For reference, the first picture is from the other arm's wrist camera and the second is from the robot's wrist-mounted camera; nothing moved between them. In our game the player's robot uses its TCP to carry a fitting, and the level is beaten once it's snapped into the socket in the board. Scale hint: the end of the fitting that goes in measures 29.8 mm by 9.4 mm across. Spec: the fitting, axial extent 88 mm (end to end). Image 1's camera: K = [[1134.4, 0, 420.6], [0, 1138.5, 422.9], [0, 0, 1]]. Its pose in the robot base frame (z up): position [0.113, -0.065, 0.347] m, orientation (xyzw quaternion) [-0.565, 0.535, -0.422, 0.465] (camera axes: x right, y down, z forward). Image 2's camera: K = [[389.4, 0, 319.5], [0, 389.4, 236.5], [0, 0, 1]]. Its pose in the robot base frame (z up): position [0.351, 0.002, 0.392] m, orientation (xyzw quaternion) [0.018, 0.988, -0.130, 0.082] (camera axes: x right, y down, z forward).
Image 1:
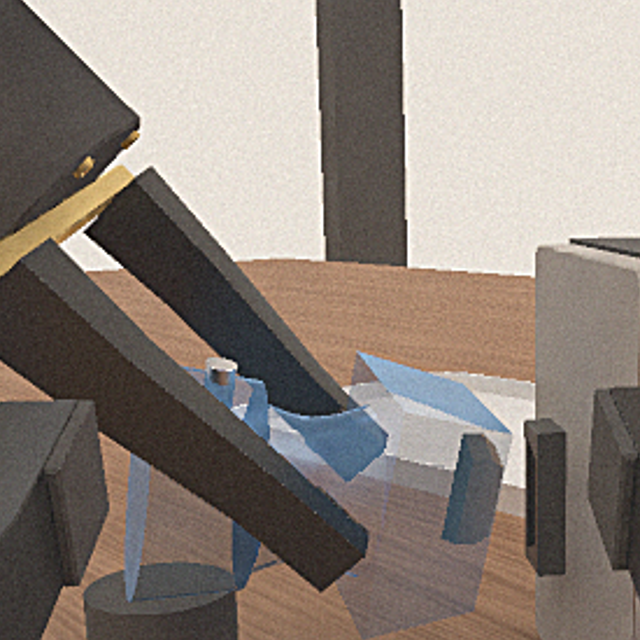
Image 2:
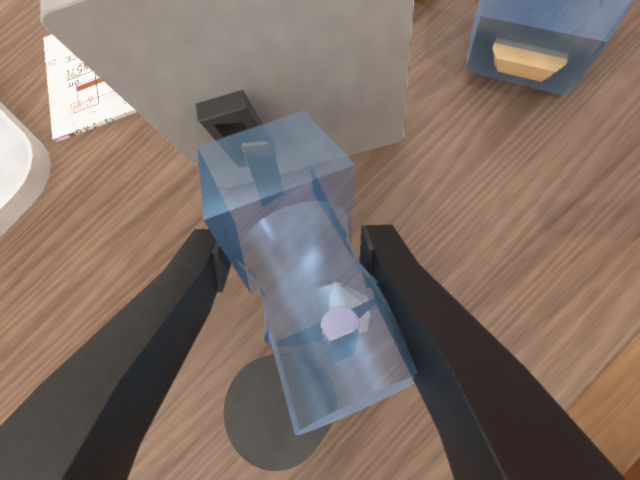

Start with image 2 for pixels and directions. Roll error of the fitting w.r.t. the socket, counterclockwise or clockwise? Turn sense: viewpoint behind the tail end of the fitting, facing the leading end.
Clockwise

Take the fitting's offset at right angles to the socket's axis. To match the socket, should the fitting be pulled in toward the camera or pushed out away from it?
Pushed out

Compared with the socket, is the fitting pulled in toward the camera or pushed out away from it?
Pulled in

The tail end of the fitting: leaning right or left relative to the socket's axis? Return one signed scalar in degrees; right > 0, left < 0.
10

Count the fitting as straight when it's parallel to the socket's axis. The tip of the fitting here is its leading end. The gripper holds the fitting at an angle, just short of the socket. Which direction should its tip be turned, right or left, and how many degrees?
Right, 10 degrees

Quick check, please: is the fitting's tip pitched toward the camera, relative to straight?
No

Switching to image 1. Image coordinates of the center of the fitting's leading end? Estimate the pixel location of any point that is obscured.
[491, 495]

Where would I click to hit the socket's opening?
[530, 496]

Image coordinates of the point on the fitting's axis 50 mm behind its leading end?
[301, 488]

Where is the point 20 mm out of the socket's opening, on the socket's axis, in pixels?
[455, 500]

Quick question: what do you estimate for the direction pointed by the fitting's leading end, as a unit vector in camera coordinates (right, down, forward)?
[0.94, 0.05, 0.35]

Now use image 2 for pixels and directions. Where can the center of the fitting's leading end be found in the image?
[259, 161]

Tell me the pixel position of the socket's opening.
[242, 142]

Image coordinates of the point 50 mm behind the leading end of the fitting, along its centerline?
[310, 280]

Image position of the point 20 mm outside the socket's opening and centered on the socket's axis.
[250, 189]

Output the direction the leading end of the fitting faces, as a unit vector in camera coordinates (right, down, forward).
[-0.38, -0.82, 0.44]

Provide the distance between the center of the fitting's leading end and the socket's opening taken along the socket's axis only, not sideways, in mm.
11.6 mm

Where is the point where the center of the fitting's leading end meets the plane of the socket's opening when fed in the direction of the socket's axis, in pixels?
[254, 134]

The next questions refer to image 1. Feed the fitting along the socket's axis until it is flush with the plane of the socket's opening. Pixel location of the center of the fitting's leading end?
[535, 493]
